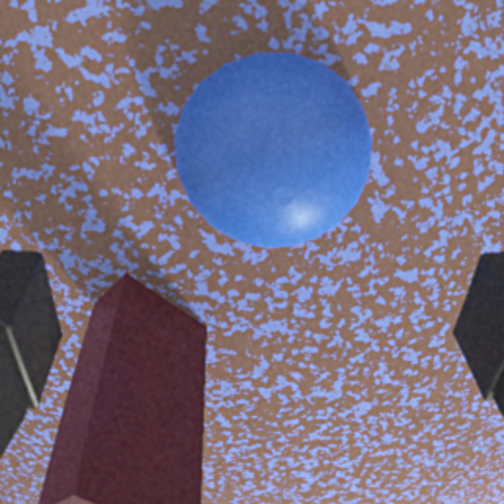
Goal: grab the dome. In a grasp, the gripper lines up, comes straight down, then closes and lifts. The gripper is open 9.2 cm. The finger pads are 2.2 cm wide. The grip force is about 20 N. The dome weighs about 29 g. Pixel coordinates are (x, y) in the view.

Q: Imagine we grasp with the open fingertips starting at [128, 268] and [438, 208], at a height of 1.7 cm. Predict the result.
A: It slips out of the fingers as they lift.
